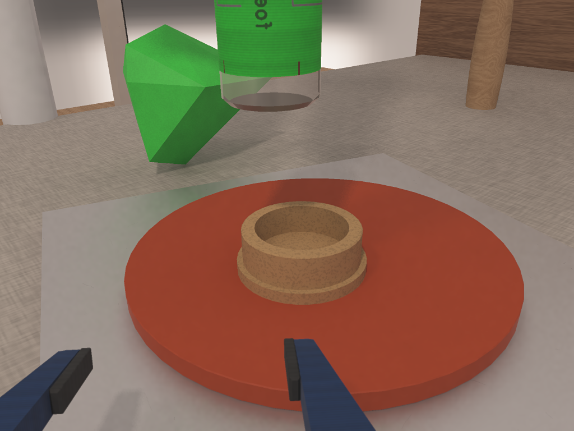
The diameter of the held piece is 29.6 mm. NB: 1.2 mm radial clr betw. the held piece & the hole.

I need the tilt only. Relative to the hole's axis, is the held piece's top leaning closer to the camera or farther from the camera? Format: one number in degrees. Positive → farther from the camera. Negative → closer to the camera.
0
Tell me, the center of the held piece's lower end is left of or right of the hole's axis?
left
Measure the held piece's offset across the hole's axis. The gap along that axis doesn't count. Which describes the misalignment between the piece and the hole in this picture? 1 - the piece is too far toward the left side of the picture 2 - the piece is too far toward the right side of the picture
1
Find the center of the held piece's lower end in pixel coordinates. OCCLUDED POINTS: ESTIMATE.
[271, 101]
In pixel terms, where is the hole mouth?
[301, 225]
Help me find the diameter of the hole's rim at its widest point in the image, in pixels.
94 px
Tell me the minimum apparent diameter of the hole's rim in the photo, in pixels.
44 px
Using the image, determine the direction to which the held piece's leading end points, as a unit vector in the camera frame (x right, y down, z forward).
[0.01, 0.90, 0.44]
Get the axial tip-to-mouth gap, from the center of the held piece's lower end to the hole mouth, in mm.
41.7 mm
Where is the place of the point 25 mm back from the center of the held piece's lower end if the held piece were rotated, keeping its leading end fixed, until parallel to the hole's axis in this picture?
[268, 10]
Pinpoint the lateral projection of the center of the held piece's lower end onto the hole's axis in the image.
[302, 101]
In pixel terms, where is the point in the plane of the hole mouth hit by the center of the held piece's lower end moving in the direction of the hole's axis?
[274, 224]
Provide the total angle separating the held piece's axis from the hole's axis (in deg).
0°
